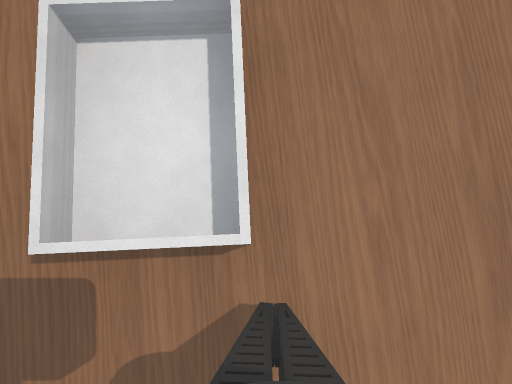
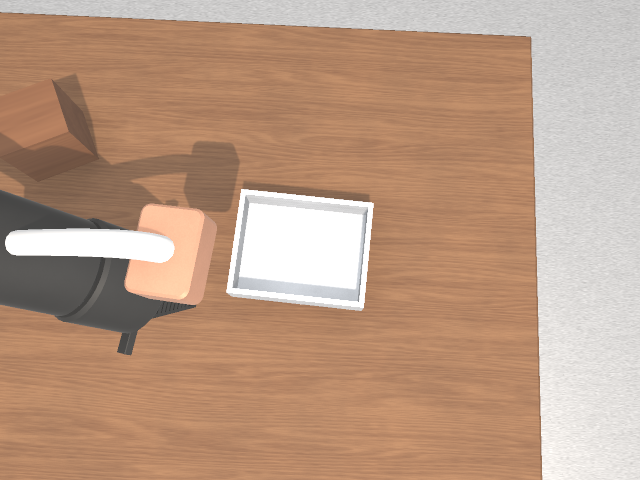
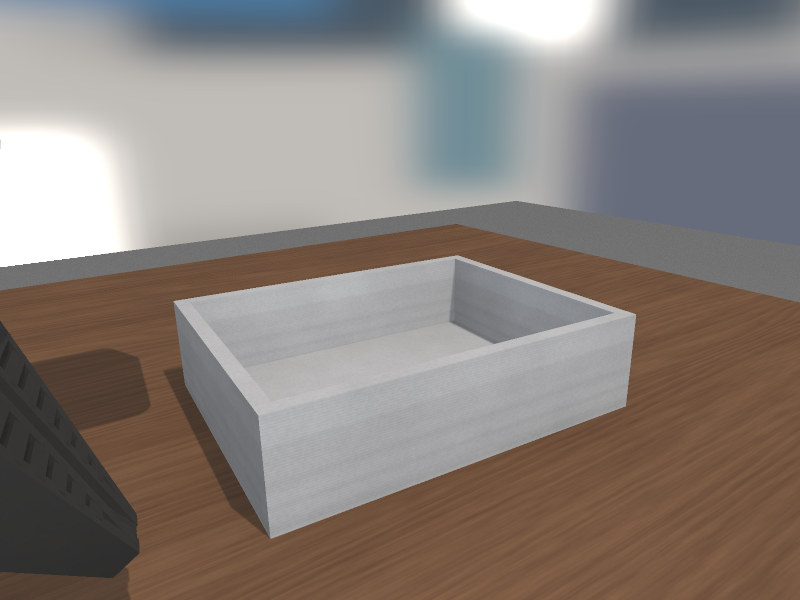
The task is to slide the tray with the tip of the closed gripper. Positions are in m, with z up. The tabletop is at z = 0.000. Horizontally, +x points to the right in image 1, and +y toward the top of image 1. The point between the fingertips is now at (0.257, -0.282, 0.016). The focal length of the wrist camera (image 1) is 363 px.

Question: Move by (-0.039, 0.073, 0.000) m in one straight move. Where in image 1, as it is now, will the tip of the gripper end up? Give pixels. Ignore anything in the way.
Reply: (182, 133)

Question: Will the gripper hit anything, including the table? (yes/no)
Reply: yes

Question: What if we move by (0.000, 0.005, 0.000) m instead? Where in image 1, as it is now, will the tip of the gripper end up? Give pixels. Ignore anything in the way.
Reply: (272, 293)

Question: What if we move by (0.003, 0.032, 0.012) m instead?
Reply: (282, 226)
